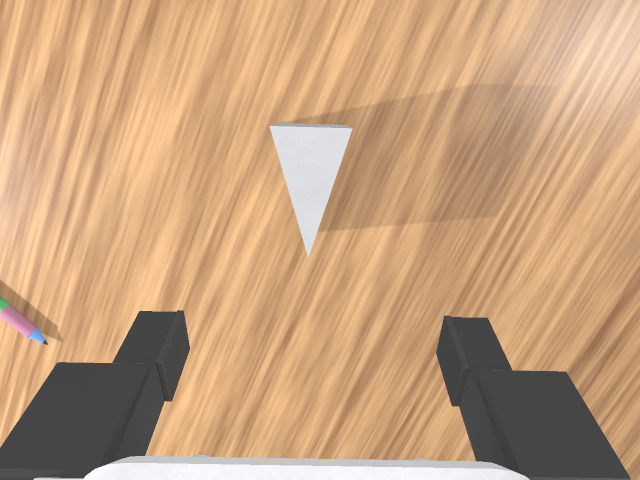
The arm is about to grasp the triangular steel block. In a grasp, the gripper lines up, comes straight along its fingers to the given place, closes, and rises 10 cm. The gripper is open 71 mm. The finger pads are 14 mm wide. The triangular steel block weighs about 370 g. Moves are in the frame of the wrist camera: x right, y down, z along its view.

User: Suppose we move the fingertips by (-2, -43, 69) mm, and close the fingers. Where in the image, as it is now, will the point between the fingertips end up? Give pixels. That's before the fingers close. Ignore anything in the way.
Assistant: (312, 200)

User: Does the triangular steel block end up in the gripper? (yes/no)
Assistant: no
